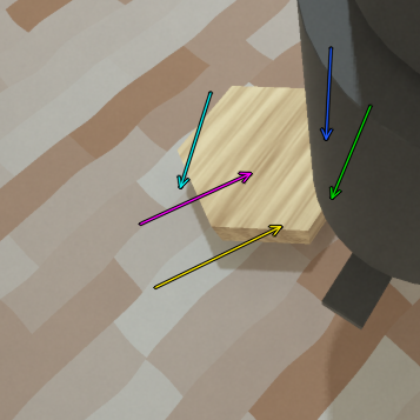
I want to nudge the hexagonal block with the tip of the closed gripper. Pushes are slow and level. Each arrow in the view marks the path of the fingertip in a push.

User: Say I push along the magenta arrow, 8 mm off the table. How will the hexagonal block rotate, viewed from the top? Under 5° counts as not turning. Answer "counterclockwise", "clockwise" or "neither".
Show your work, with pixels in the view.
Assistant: The push goes from (140, 224) to (250, 173).
In the view, it goes mostly right.
The center of mass is at (270, 163).
The push's line passes through the center of mass.
Pushing right, through the center of mass, slides it with almost no turn.
Answer: neither
